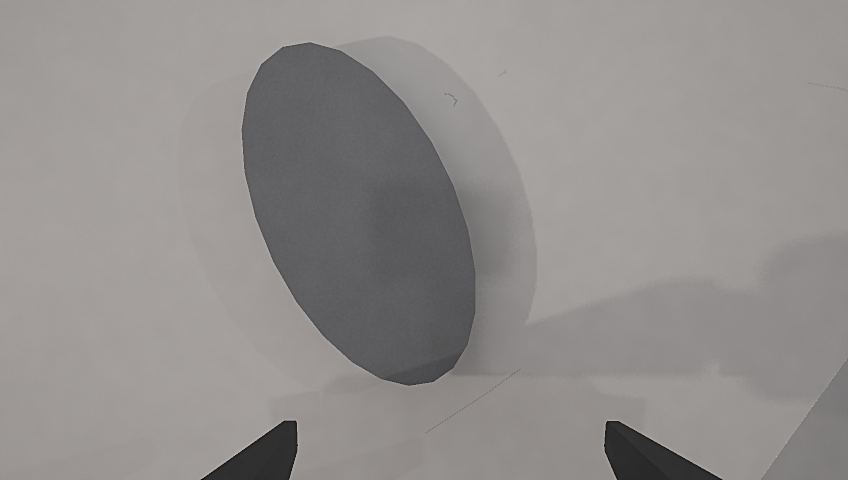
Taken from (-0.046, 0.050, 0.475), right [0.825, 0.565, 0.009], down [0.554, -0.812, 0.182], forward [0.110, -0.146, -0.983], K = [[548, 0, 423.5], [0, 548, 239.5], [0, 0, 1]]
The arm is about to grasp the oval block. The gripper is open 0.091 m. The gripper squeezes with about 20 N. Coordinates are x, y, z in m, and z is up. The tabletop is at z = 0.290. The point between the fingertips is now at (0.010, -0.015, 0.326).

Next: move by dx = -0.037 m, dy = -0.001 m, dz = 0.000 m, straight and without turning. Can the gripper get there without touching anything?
Yes.

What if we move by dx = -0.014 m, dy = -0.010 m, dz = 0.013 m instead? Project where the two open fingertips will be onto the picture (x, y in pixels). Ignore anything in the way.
(224, 460) and (559, 460)

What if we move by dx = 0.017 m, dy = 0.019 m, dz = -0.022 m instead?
(384, 382) and (656, 383)

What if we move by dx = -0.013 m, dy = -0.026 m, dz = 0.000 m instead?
(213, 477) and (516, 477)
